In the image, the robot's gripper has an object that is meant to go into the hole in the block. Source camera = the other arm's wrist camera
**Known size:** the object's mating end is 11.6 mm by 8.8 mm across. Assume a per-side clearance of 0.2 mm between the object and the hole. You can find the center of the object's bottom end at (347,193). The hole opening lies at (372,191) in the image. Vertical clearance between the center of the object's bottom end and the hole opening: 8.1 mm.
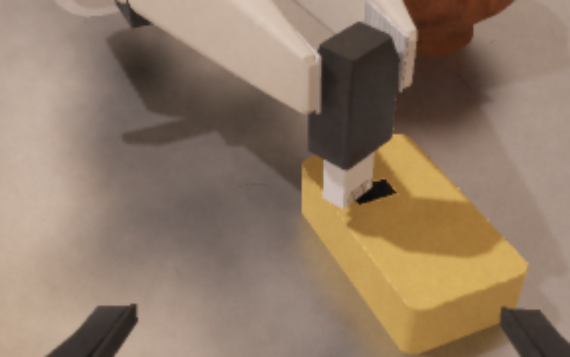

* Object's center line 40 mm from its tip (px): (355,51)
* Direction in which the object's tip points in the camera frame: [-0.02, 0.67, 0.74]
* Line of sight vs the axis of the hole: 51°
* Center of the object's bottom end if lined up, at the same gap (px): (374,167)
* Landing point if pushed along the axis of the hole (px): (345,217)
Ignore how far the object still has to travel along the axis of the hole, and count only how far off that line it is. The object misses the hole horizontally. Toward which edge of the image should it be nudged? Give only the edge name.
right
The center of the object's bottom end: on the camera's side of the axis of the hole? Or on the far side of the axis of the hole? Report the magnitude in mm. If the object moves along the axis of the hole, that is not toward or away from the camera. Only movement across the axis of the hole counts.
Camera's side, 11.3 mm
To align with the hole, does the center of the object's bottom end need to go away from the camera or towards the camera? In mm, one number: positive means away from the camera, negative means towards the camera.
11.3
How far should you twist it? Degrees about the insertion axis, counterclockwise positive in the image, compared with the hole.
-23
